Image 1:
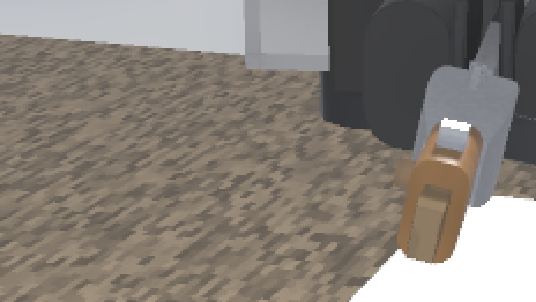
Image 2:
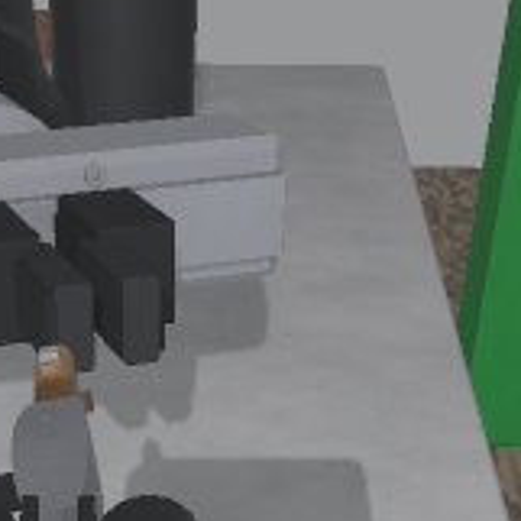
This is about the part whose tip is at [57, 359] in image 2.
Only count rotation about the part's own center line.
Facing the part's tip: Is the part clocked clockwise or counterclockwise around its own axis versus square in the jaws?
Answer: clockwise
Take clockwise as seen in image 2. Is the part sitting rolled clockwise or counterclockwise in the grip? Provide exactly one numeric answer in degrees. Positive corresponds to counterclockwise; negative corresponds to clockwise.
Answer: +11
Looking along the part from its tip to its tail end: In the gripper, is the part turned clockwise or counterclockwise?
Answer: clockwise
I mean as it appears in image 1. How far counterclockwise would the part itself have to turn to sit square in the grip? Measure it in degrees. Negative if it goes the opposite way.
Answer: +11
